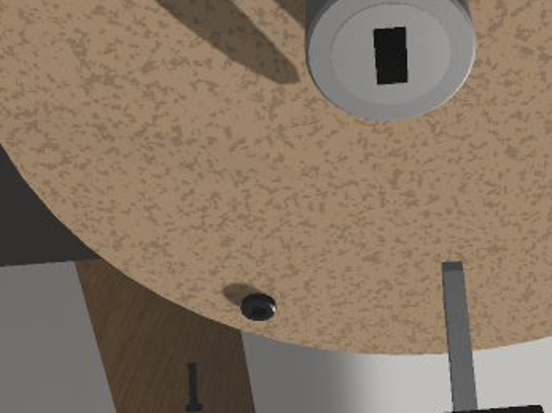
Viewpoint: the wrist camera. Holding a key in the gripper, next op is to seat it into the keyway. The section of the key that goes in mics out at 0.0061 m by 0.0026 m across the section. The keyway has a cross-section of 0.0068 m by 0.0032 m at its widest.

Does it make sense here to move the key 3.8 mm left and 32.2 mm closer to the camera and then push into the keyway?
Not yet. Swing the key's tail end 2° right and 4° closer to the camera, pivoting on its leading end. Then make that move, and guide it straight in.
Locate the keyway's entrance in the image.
[391, 56]
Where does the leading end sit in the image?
[451, 265]
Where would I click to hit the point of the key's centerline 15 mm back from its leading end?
[460, 368]
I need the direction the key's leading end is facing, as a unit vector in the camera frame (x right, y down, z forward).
[-0.02, -0.81, 0.58]
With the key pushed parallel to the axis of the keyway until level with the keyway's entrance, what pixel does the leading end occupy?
[450, 255]
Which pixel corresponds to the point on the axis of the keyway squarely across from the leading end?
[392, 66]
